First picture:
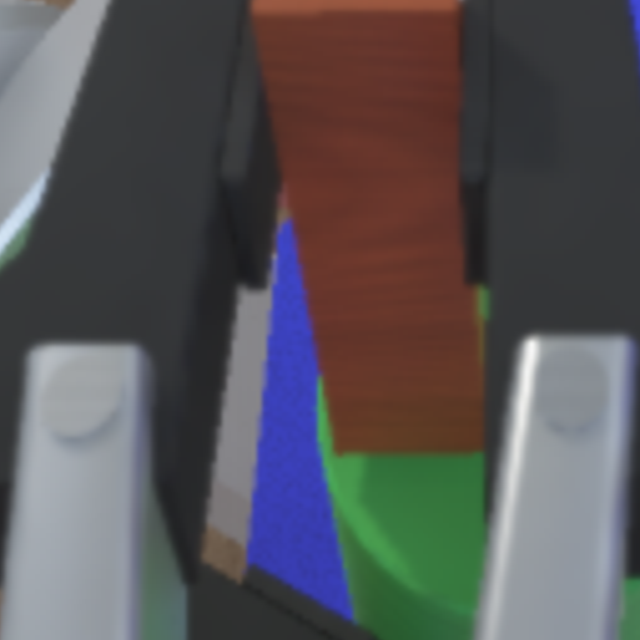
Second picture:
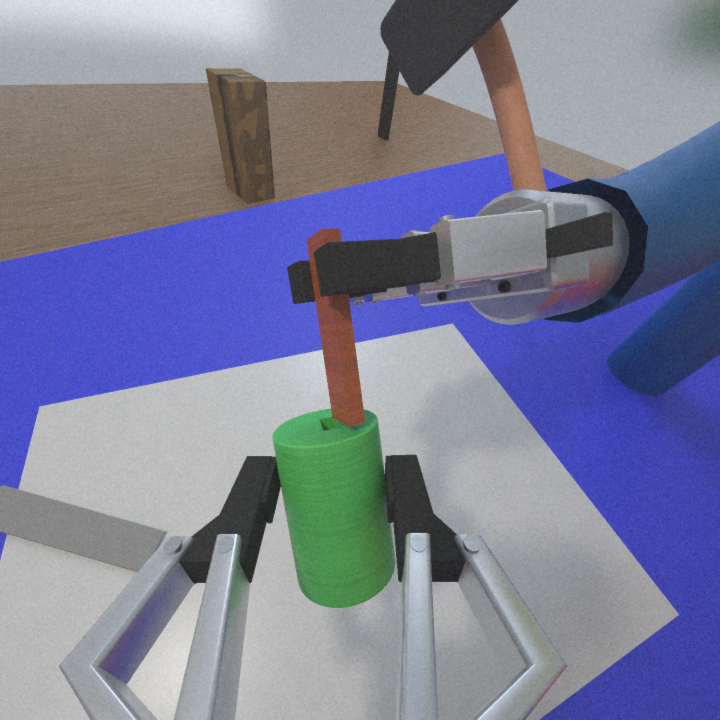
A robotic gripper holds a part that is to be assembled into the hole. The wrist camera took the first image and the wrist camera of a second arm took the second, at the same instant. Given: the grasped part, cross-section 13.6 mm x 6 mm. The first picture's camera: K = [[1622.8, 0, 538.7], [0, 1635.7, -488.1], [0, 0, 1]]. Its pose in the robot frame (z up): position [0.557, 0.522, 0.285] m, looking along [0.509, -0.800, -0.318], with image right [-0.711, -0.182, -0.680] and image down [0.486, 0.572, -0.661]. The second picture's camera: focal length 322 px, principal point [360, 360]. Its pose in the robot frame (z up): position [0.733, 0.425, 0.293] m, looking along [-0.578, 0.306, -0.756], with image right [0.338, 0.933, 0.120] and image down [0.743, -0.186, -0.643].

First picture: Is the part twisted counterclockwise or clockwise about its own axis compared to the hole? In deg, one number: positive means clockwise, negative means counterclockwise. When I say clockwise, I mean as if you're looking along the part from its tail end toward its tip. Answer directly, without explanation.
-17
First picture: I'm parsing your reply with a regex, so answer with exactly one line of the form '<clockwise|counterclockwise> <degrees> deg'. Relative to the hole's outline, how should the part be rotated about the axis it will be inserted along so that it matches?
clockwise 17 deg
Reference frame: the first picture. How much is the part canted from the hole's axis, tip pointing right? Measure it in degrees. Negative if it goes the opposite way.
0
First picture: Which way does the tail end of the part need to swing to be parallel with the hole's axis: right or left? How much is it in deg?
0 degrees
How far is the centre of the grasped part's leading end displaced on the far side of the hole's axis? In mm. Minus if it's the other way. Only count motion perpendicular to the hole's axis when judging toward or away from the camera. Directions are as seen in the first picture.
-1.9
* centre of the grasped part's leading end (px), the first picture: [412, 419]
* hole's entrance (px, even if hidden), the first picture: [521, 397]
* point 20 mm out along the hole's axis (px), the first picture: [517, 285]
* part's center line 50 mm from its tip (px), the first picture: [371, 92]
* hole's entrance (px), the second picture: [329, 422]
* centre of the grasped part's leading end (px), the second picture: [348, 419]
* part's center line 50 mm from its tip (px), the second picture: [328, 276]
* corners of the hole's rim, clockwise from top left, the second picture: [319, 419], [335, 415], [341, 427], [323, 430]
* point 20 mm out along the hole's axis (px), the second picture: [322, 371]
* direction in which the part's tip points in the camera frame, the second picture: [0.13, 0.98, 0.15]
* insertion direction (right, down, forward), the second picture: [0.13, 0.98, 0.15]
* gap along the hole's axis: 2.7 mm
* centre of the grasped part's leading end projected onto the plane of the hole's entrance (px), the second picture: [349, 427]
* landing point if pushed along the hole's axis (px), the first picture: [413, 433]
